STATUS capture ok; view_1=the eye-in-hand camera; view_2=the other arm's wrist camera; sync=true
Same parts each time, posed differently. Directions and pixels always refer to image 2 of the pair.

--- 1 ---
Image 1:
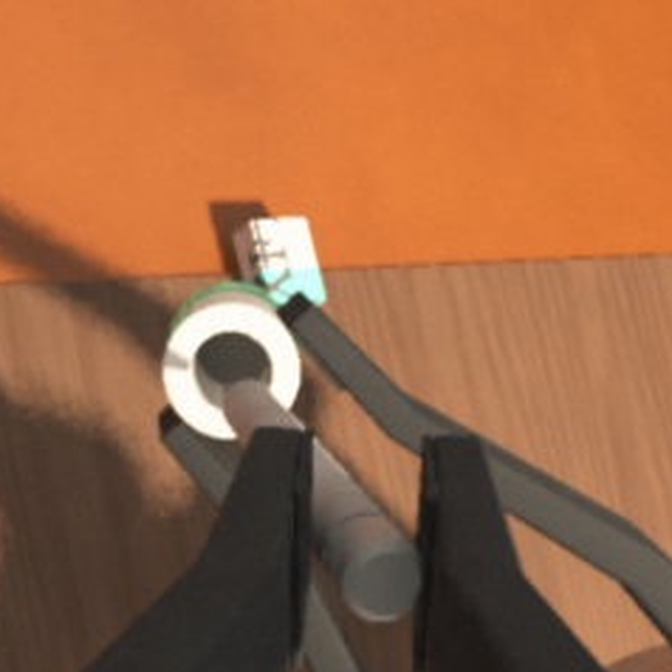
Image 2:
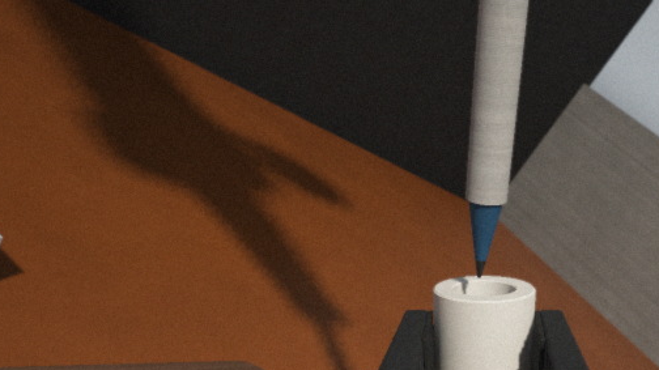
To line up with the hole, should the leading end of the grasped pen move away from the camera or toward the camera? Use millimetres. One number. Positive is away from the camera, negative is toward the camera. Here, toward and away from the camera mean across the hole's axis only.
1.4
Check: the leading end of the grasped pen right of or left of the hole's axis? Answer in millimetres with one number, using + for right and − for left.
-1.2
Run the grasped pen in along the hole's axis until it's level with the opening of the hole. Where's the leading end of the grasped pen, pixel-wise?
[479, 289]

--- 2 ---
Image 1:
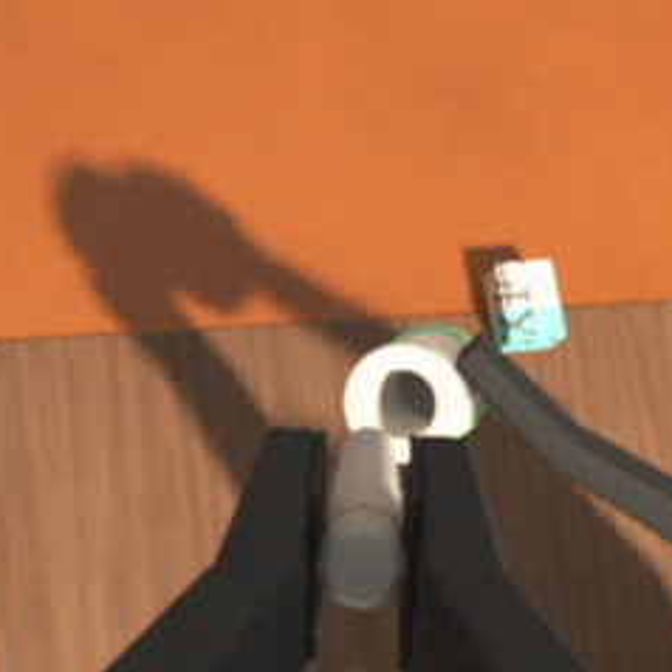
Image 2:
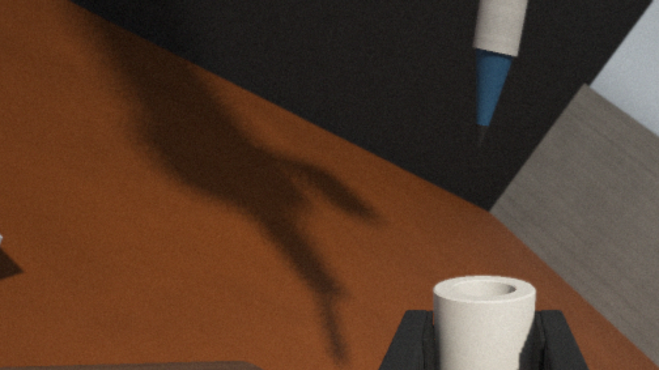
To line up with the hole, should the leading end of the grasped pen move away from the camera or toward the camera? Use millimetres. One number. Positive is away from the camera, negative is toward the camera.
1.8
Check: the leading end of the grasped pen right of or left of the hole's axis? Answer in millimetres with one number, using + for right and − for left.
-1.4
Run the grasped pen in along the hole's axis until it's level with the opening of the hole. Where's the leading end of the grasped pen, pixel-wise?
[477, 289]

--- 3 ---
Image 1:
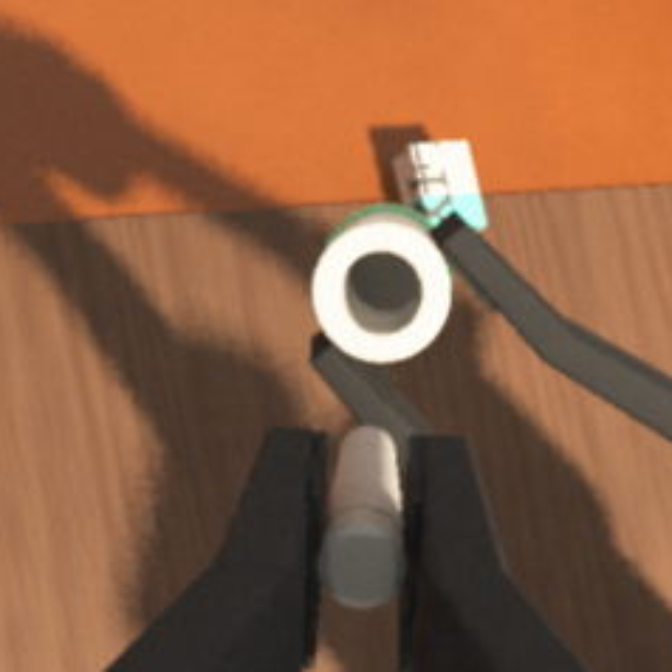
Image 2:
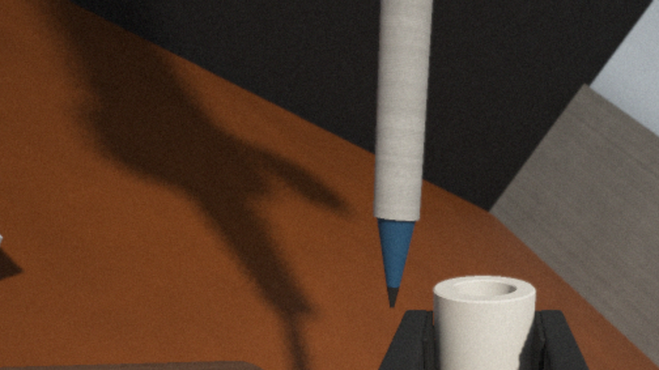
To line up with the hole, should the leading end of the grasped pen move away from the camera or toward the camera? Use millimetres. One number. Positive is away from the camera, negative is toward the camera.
15.8
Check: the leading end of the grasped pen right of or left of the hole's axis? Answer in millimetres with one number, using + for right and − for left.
-19.6
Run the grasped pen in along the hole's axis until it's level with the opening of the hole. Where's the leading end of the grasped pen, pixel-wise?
[392, 308]
